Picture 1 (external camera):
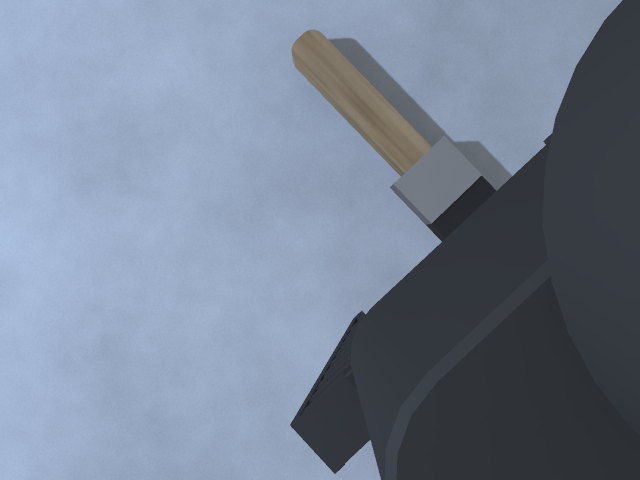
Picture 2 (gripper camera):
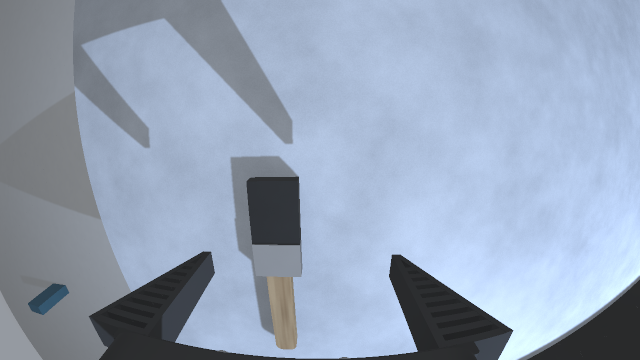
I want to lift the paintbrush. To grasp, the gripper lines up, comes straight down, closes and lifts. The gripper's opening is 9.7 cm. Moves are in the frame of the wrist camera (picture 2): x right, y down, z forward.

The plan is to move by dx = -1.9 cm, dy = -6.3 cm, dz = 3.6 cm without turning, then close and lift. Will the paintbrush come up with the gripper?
No.

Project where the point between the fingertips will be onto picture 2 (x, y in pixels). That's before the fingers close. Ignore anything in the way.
(273, 154)

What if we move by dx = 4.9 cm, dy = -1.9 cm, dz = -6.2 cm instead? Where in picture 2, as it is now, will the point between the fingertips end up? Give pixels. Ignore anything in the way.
(442, 265)

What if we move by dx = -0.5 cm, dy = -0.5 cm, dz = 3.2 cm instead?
(295, 243)

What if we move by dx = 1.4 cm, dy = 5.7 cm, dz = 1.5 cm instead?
(325, 340)
